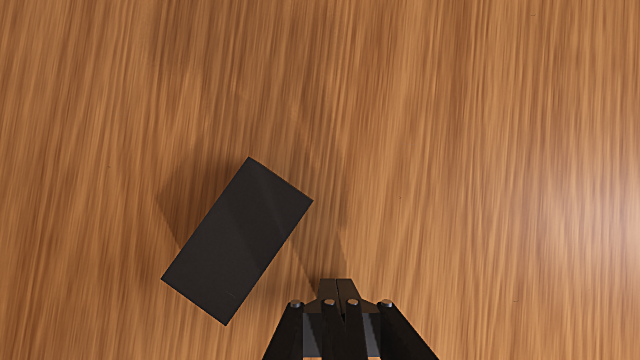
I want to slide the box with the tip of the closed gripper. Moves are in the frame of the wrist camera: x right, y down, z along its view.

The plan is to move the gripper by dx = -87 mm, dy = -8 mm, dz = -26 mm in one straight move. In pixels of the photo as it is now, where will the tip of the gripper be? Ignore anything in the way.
(156, 301)

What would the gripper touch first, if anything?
The box
